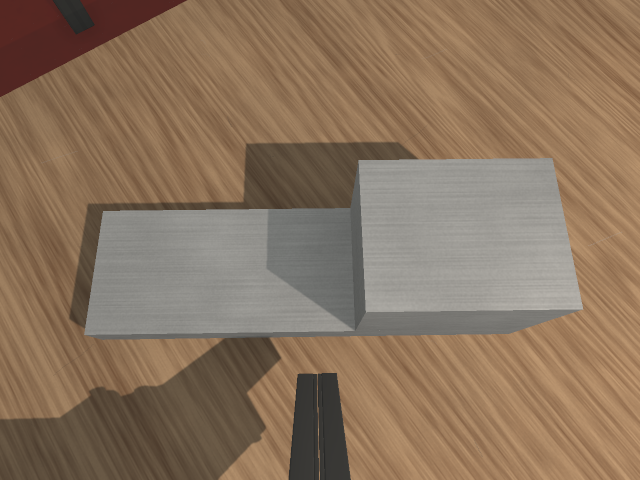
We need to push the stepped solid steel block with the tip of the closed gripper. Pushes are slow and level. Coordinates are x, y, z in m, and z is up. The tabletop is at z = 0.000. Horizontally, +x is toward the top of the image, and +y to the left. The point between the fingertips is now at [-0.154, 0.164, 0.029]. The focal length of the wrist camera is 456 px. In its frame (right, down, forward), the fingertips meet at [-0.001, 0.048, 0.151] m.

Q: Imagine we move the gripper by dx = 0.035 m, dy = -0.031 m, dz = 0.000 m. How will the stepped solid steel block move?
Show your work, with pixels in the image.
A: The push goes from [317, 383] to [403, 279].
In the image, it goes mostly up.
The center of mass is at [371, 262]. Projected to the push's height, it's at [374, 256].
The push's line passes right of the center of mass.
Pushing up, right of the center of mass, turns it counterclockwise.
Answer: It slides, and turns counterclockwise by about 10° (seen from above).
